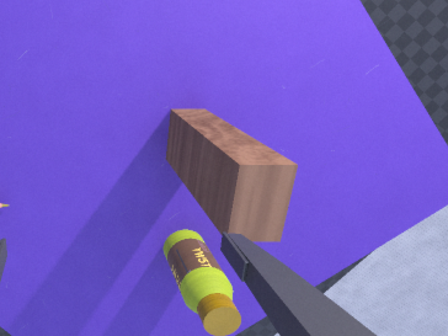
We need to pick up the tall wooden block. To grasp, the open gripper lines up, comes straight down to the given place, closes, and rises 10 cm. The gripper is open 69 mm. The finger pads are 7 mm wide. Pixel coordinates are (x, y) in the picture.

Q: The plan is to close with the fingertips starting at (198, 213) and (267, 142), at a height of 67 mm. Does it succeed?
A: No.
